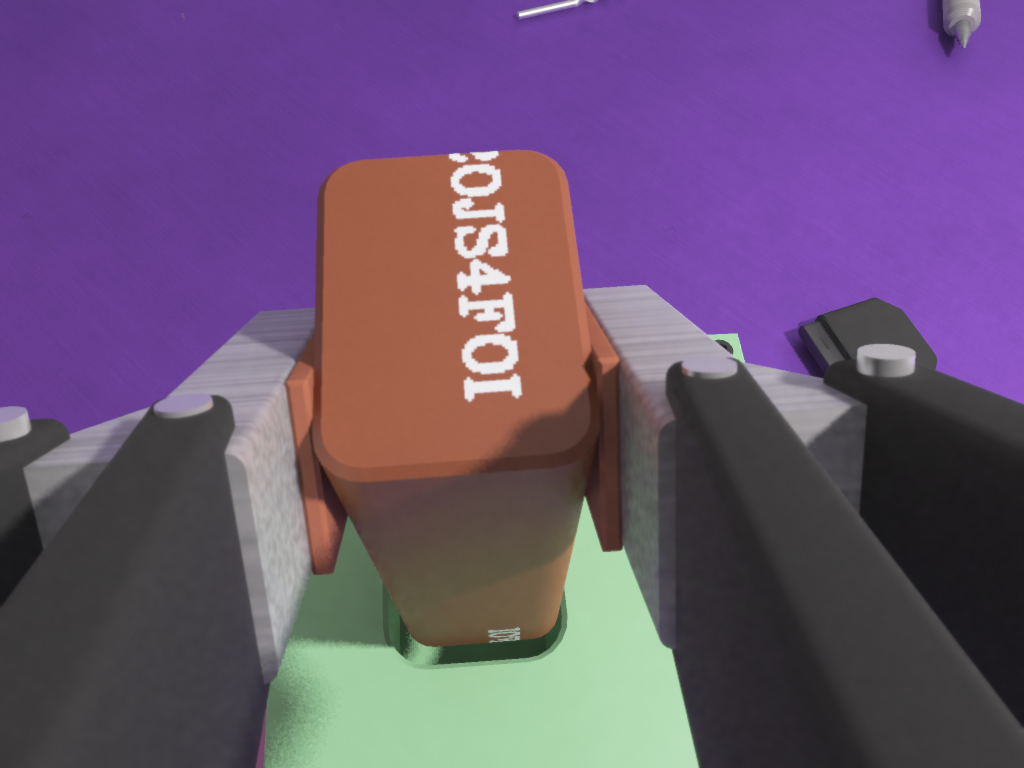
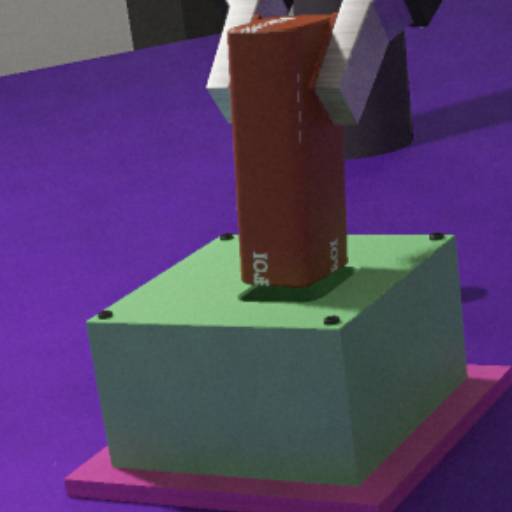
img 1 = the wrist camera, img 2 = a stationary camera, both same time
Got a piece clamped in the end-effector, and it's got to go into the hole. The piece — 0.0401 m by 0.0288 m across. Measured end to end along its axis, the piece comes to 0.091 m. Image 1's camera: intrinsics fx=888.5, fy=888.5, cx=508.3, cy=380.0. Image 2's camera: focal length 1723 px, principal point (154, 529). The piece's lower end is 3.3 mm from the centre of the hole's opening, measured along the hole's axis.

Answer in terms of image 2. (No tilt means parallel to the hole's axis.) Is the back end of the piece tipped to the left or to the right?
right
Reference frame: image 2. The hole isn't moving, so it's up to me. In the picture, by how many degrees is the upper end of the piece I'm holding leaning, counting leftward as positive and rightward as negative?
-4°
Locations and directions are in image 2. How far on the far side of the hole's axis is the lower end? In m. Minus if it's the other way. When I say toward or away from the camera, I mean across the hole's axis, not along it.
+0.0004
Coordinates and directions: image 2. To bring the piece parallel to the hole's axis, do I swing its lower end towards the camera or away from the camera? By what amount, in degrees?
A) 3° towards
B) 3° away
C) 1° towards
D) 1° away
B
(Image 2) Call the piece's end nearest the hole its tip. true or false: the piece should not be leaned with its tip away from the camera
false
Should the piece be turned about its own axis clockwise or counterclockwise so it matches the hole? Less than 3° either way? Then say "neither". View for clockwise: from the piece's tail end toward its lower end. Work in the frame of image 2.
neither
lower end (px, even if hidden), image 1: (477, 540)
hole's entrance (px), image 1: (471, 547)
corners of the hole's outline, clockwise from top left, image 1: (386, 451), (542, 443), (566, 653), (388, 667)
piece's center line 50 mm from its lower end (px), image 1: (466, 442)
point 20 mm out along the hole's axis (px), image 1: (471, 507)
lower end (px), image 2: (295, 273)
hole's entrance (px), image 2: (299, 282)
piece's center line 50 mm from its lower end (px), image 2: (289, 138)
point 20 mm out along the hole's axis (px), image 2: (292, 230)
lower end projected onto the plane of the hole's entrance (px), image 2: (296, 282)
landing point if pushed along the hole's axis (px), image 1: (477, 545)
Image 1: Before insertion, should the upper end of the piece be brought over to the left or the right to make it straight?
right
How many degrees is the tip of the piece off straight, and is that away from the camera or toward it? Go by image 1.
5°, away from the camera
